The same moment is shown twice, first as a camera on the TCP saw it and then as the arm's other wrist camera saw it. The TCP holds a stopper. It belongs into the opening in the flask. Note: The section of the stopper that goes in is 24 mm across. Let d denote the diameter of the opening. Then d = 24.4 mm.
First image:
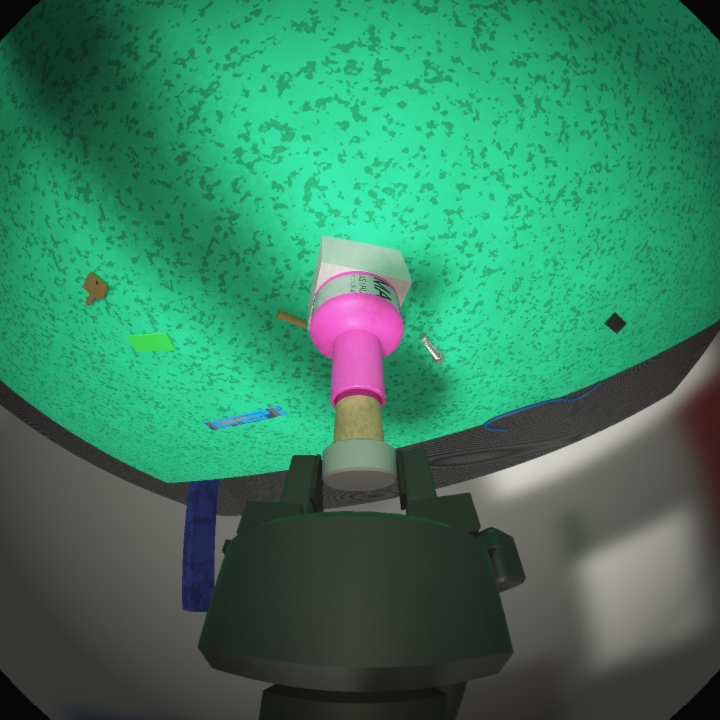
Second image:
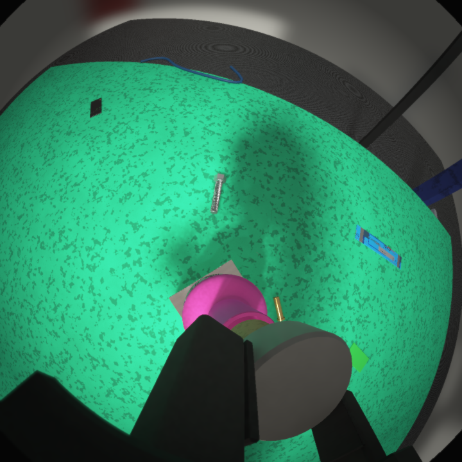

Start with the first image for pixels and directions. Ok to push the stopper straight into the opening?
Yes. It's lined up and straight, so slide it straight in.
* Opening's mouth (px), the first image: (358, 402)
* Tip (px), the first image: (358, 407)
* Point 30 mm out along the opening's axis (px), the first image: (359, 456)
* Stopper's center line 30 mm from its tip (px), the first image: (359, 463)
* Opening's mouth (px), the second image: (248, 343)
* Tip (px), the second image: (251, 345)
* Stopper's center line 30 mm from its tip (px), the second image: (285, 380)
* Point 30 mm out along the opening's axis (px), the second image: (280, 376)
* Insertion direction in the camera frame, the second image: [-0.21, 0.22, 0.95]
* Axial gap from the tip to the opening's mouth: 3.1 mm
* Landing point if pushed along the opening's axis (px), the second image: (249, 342)
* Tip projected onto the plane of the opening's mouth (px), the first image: (358, 402)
